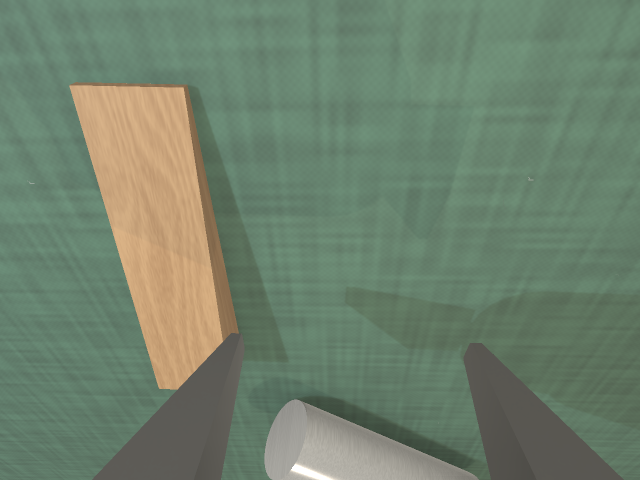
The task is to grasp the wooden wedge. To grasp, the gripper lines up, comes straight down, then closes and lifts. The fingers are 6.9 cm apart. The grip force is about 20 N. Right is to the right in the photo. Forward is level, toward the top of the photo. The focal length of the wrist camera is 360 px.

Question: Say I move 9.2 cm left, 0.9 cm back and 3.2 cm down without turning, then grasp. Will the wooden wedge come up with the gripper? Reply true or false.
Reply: false

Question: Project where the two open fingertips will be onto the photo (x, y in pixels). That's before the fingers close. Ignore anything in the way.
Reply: [34, 280] and [205, 286]
